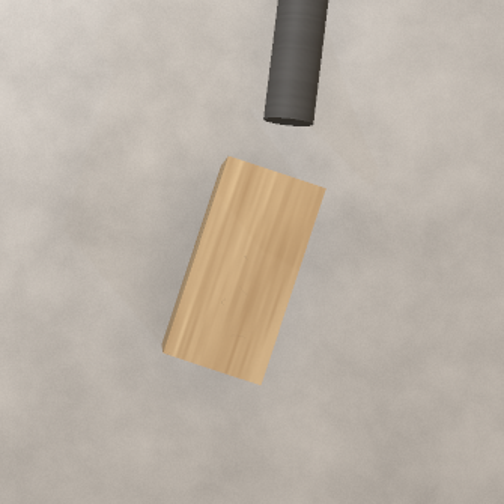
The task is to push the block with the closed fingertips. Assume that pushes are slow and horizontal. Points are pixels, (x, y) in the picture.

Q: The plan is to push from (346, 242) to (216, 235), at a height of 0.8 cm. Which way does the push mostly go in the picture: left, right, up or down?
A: left

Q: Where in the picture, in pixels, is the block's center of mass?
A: (240, 270)

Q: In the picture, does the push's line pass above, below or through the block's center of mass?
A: Above it

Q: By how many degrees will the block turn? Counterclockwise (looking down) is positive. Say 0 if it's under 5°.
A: 42
